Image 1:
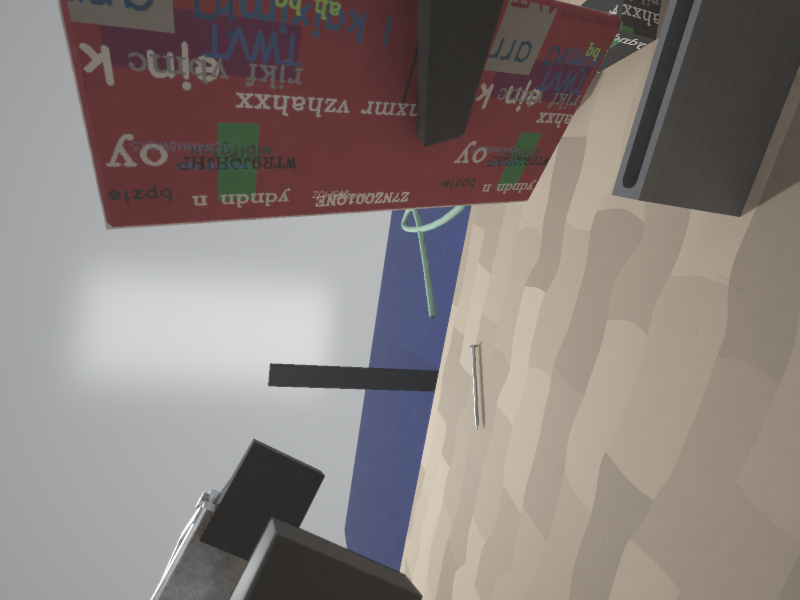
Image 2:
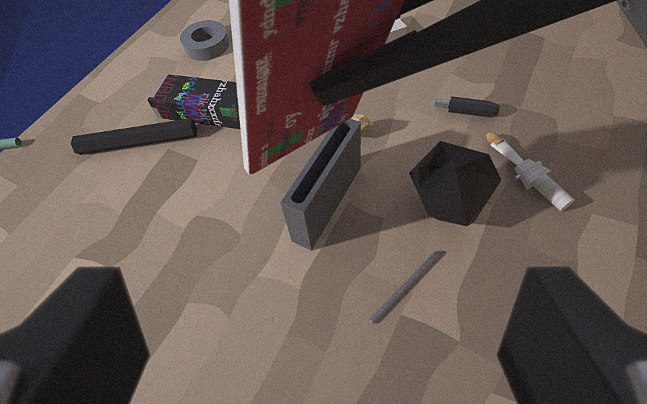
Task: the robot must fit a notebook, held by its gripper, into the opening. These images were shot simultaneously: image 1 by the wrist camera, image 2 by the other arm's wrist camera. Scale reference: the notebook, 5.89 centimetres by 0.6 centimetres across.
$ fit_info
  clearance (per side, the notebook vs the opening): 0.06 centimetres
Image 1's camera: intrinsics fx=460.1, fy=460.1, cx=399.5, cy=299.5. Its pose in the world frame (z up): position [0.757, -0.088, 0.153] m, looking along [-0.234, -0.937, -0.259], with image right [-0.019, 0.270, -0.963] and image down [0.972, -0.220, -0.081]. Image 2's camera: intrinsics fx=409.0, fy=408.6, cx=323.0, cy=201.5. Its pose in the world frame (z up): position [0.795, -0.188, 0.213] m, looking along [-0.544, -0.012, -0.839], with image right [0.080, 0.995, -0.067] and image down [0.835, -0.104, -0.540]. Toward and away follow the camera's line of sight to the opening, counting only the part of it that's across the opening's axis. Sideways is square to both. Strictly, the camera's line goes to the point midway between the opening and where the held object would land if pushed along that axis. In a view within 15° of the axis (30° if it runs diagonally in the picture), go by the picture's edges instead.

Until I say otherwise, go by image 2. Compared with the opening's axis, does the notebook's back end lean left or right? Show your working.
Tip at (301, 140)
50 mm back along its center line: (315, 78)
If it were straight, that would be at (285, 48)
The difference has a component of 25.3 px right
At about 2.81 px/mm, that's 25.3 / 2.81 = 9.0 mm
Its back end leans asin(9.0 / 50) = 10° that way, so its tip points left
Answer: Right
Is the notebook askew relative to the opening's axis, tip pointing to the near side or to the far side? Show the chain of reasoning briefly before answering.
If it were straight, the notebook would be seen about 42° from end-on
It's seen about 26° from end-on
Its back end leans 42 - 26 = 16° to the near side, so its tip points to the far side
Answer: Far side
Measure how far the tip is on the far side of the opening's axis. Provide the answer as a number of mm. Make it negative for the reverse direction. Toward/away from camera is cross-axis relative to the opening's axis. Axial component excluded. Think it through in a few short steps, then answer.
Image 2: tip at (301, 140), opening at (323, 159)
Image 1: tip at (565, 119), opening at (657, 92)
Let g be the gap along the axis, d the offset away from image 2's camera, and s the offset to the right in image 2
s ≈ -9.5 mm
In image 2 it looks 10.0 mm out along the axis: 0.63 g + 0.78 d + 0.03 s = 10.0
In image 1 it looks 13.2 mm across the axis (down is positive): -0.68 d - 0.73 s = 13.2
Solving: g = 27.7 mm, d = -9.2 mm
Answer: -9.2
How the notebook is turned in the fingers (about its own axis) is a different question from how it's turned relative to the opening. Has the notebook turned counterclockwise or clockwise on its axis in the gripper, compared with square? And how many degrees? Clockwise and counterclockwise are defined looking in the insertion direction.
Counterclockwise, 14°
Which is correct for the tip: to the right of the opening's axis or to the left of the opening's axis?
Left
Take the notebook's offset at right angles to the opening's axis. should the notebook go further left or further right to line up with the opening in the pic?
further right
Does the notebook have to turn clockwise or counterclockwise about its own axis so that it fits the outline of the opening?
Counterclockwise
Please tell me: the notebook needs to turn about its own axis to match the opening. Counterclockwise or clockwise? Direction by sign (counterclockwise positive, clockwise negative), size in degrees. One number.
26
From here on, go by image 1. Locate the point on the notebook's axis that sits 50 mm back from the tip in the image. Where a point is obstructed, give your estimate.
(434, 112)
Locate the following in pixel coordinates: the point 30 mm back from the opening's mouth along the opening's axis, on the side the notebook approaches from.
(575, 72)
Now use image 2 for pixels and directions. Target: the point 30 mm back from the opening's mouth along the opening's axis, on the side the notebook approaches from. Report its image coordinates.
(318, 120)
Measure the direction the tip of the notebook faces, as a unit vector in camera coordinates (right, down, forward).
[-0.15, 0.30, 0.94]
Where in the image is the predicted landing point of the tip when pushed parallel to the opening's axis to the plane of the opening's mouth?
(307, 175)
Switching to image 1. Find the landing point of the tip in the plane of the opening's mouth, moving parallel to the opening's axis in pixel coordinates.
(638, 134)
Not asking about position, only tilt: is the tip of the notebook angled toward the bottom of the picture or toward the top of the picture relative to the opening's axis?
Up
